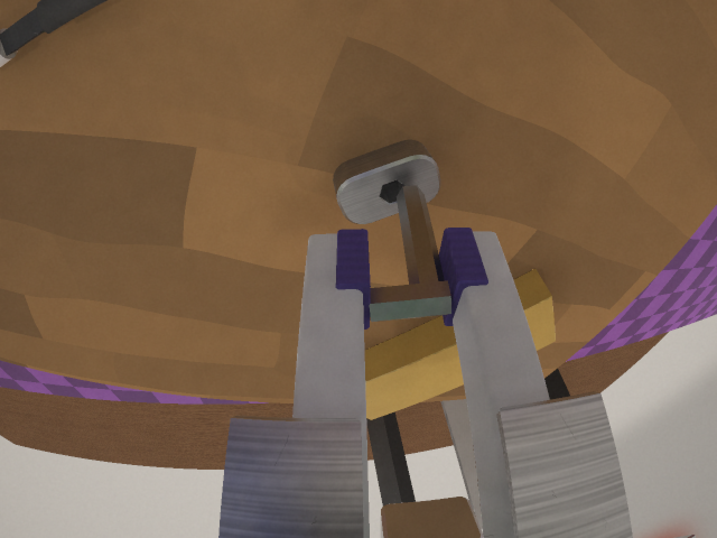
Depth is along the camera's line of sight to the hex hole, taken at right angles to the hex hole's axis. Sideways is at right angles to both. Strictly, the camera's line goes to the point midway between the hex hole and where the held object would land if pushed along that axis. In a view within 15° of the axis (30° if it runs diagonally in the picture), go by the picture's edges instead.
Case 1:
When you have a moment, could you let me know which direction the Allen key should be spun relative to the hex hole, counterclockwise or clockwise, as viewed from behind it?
Counterclockwise

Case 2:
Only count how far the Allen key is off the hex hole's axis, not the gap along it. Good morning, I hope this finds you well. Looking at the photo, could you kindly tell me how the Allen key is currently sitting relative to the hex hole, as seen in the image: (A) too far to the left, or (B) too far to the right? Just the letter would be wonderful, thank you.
B

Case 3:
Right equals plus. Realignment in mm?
-5 mm

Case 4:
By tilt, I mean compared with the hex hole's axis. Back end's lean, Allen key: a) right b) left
b
